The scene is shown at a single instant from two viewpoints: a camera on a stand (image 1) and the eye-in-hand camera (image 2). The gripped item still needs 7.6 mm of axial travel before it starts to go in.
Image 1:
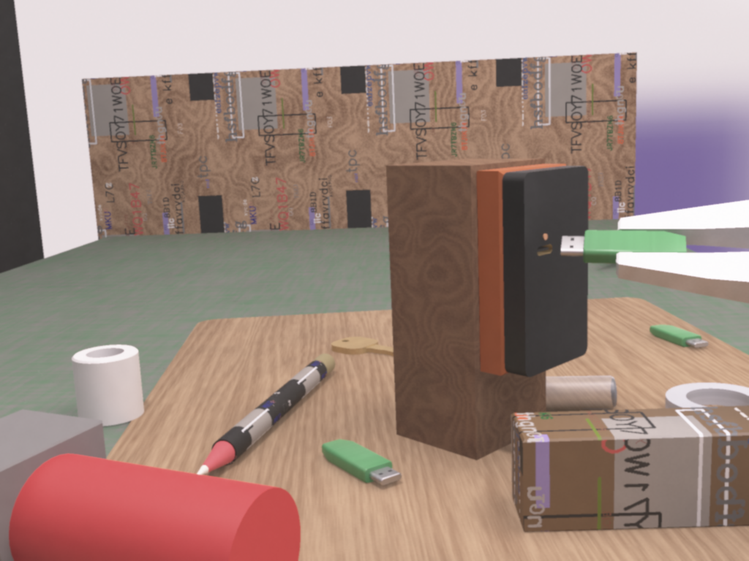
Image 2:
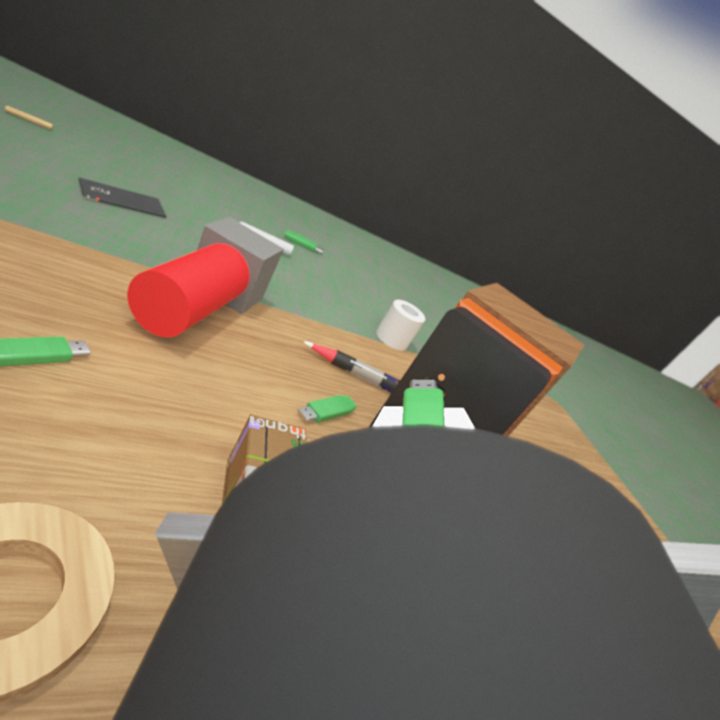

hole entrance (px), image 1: (544,249)
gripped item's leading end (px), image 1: (561,245)
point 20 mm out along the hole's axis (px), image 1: (601,254)
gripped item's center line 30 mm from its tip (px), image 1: (663,248)
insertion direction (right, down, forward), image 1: [-0.70, -0.10, 0.70]
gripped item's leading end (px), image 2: (423,382)
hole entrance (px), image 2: (434,386)
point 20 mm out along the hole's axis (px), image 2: (409,403)
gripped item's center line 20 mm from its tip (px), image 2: (423,420)
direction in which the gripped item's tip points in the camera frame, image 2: [0.12, -0.49, 0.86]
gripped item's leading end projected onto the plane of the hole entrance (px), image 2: (432,377)
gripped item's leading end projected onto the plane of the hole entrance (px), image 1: (540,244)

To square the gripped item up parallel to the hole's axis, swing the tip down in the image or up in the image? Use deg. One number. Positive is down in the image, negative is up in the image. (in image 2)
16

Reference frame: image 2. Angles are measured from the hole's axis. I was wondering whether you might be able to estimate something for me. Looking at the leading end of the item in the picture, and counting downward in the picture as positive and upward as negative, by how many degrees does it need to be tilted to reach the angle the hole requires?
+16°

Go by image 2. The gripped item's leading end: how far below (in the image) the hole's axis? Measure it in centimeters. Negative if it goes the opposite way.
-0.31

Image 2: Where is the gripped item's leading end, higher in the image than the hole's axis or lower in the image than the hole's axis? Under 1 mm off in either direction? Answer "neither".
higher

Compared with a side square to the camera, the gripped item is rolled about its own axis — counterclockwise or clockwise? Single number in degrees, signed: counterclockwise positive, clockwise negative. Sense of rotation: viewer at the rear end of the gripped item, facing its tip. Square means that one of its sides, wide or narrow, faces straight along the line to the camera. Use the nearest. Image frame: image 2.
-1

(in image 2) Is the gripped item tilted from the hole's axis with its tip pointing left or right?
left

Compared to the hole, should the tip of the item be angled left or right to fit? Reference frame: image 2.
Right.

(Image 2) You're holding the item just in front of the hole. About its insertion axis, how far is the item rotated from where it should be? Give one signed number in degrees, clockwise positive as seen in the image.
-30°

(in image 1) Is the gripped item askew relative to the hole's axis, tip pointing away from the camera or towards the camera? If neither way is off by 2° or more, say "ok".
towards

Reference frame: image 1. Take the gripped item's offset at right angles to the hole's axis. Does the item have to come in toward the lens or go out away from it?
out
